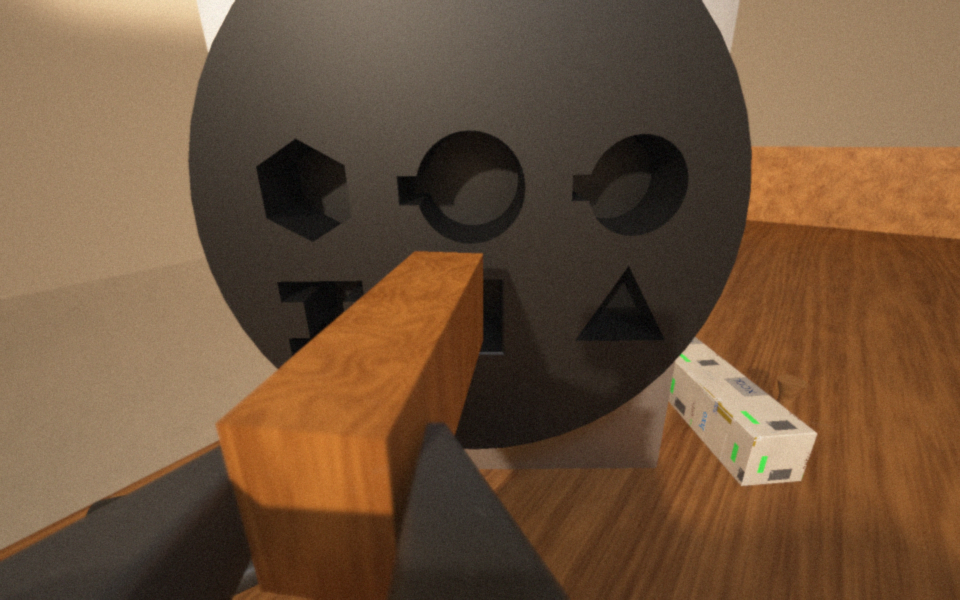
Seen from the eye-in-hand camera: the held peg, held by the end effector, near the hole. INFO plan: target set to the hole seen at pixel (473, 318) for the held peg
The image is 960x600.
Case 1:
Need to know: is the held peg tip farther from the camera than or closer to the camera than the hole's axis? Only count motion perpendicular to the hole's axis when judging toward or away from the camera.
Closer
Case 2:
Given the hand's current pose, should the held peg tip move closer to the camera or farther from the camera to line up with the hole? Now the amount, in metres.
Farther, 0.0234 m
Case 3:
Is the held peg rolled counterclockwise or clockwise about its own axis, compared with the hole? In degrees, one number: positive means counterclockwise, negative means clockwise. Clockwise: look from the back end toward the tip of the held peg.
-1
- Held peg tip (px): [449, 297]
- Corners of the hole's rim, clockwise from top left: [442, 282], [502, 281], [502, 352], [446, 353]
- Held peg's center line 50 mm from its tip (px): [414, 357]
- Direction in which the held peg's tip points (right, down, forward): [0.14, -0.35, 0.92]
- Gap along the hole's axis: 0.0350 m
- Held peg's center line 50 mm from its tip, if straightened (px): [436, 360]
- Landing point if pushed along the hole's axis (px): [455, 270]
